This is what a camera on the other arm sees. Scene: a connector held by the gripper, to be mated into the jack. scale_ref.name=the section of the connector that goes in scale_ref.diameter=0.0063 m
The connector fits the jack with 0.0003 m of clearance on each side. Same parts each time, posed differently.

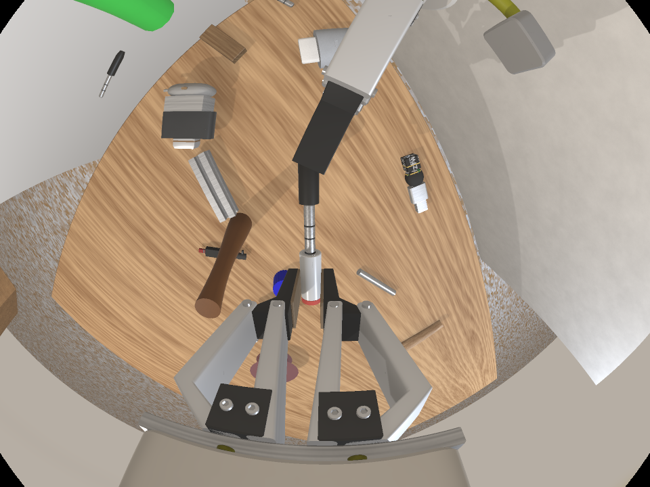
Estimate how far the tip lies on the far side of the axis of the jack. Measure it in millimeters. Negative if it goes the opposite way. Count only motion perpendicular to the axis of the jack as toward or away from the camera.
0.0

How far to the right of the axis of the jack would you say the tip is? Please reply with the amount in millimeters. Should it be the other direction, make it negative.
0.0

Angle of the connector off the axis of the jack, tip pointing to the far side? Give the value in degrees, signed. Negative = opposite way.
0.0
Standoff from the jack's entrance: 0.1 mm

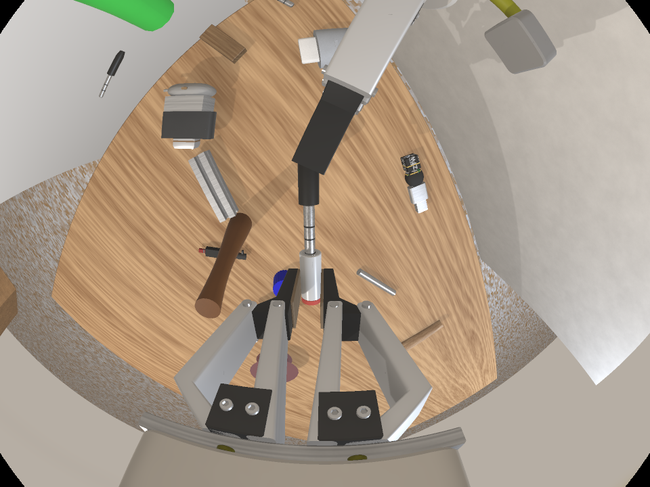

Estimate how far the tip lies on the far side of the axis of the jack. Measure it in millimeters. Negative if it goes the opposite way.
-1.2

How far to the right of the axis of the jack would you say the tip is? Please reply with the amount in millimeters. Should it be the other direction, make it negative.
-0.1

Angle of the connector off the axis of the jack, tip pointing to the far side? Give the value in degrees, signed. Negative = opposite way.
0.0
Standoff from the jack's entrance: 0.2 mm

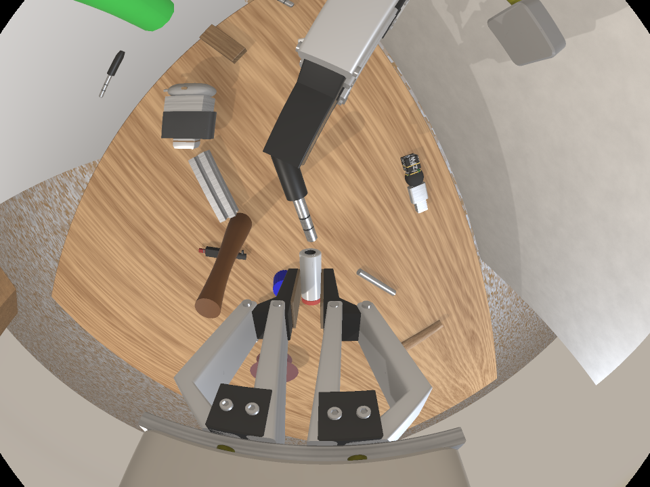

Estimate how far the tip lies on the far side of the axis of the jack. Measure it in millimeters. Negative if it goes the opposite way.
-1.2

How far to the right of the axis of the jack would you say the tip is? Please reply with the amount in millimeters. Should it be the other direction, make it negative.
1.6

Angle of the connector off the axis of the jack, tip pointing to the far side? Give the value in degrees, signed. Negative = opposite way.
16.1
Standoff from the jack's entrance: 8.6 mm

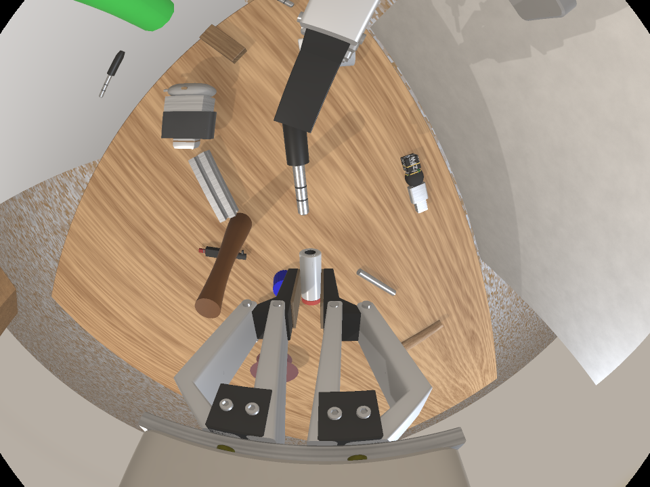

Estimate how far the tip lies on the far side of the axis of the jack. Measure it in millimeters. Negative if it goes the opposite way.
0.0

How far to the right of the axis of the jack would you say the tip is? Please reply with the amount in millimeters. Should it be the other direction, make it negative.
-3.1

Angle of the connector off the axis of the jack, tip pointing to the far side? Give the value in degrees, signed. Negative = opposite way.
13.4
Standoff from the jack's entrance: 24.2 mm

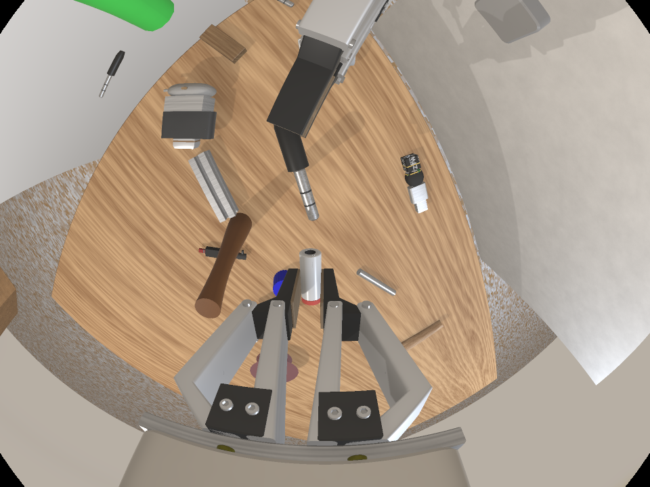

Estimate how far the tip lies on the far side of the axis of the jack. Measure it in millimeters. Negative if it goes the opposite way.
-2.5

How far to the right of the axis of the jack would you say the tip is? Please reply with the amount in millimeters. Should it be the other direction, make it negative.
2.8

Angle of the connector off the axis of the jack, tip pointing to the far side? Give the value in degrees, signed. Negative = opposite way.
6.9
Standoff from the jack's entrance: 21.5 mm

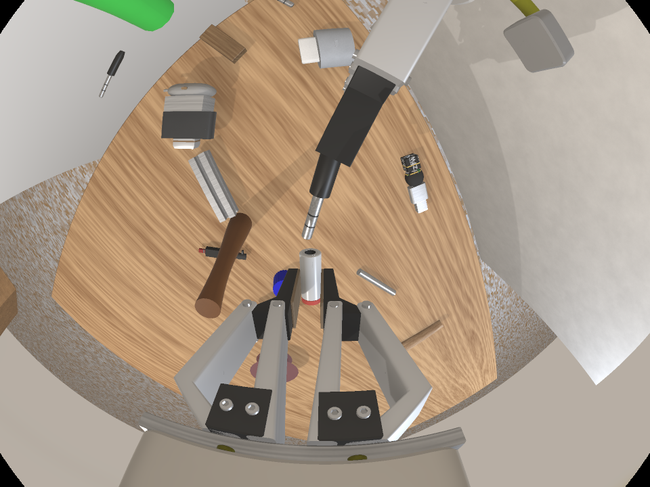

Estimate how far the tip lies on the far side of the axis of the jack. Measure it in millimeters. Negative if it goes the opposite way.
3.2

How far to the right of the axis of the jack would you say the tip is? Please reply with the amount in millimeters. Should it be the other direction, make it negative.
-2.1

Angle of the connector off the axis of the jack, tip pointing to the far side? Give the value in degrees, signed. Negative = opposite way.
15.3
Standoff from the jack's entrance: 8.4 mm

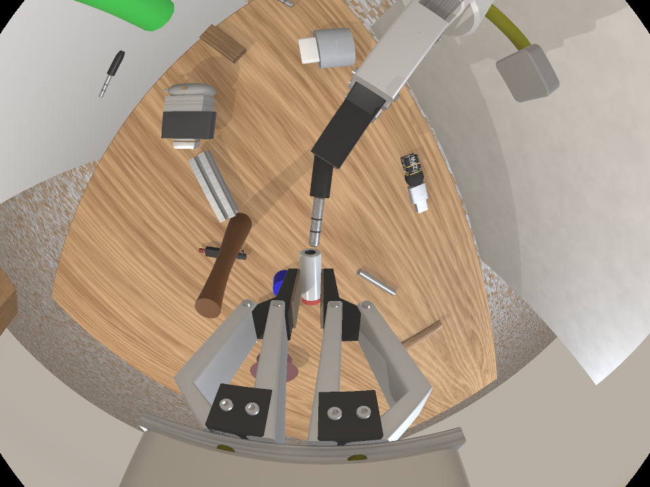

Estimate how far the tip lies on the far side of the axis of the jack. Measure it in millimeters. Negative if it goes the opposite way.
1.9

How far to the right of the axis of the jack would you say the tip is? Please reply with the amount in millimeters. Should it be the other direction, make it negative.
2.2

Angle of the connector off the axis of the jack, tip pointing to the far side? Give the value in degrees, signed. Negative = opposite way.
-4.4
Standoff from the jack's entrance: 3.3 mm

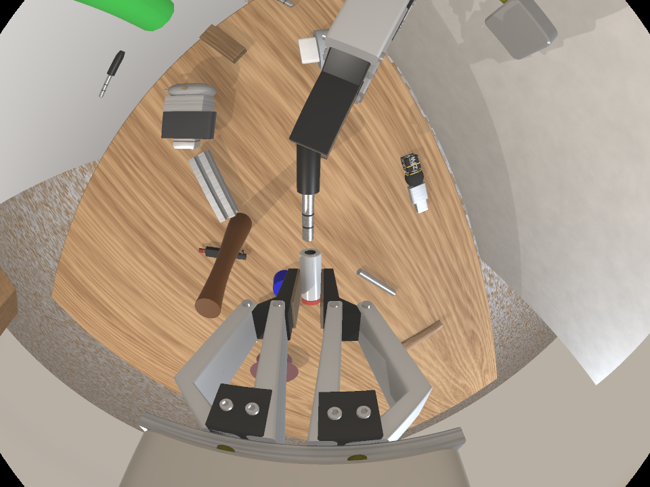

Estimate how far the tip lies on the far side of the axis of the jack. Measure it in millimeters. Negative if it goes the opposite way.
-5.0

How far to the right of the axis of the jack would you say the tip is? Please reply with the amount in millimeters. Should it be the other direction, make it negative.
-1.1

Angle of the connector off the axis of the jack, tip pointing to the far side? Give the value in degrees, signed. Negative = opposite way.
13.4
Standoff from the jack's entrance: 10.2 mm
